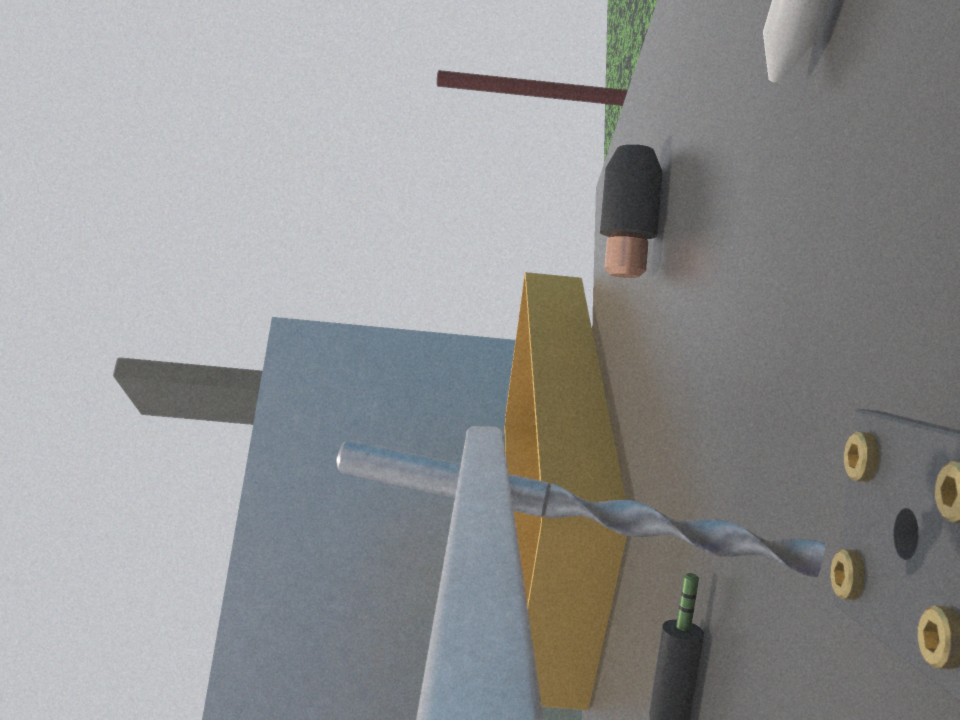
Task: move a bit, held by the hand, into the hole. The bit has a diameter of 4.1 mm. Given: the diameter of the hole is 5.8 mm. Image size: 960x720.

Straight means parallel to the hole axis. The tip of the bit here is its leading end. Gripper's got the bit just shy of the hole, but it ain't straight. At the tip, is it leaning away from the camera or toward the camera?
Toward
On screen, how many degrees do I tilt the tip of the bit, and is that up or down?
7°, up
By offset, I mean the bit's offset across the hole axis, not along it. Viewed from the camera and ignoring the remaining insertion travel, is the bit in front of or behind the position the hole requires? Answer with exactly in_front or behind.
behind
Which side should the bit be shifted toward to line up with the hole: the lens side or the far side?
the lens side
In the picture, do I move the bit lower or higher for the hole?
Move it higher in the picture.
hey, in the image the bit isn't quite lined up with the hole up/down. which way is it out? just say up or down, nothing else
down
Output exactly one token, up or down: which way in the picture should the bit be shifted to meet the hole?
up
